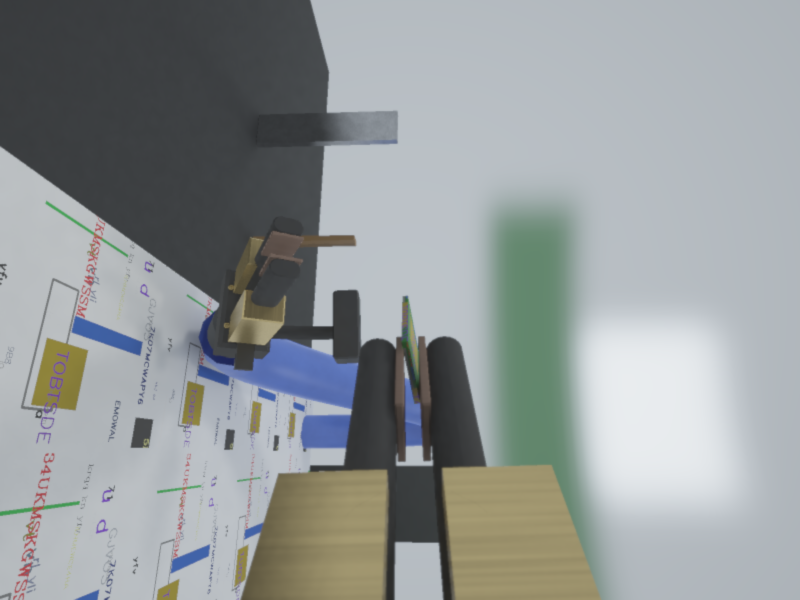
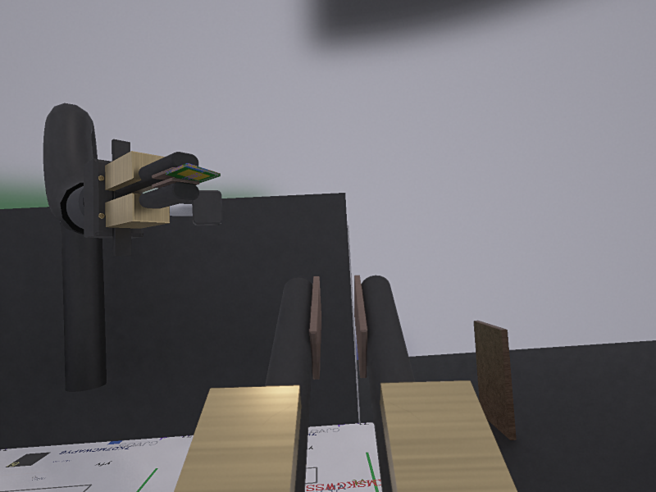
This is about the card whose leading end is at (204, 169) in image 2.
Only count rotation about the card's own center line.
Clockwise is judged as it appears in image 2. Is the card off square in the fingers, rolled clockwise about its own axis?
yes

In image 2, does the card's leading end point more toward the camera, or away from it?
toward

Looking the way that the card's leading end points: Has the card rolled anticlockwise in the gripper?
yes
